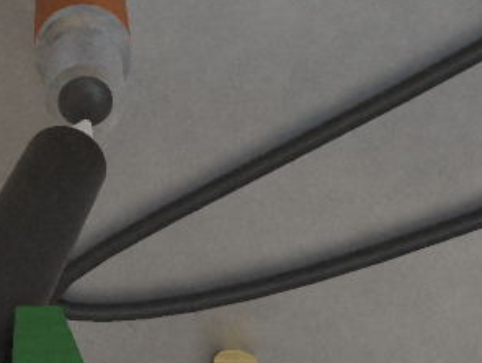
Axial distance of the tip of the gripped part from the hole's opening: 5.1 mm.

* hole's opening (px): x=85, y=101
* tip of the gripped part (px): x=86, y=124
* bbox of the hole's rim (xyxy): [57, 76, 112, 126]
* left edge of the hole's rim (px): x=57, y=103
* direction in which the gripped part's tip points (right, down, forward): [0.23, -0.56, 0.80]
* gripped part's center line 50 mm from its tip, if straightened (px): x=94, y=271
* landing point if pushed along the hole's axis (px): x=85, y=112
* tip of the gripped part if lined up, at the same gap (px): x=86, y=114
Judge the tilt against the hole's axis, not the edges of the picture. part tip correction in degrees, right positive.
-14
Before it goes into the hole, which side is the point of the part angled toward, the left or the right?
It's angled toward the right.
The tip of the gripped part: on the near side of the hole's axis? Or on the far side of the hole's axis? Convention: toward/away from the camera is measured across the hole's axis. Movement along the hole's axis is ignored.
far side
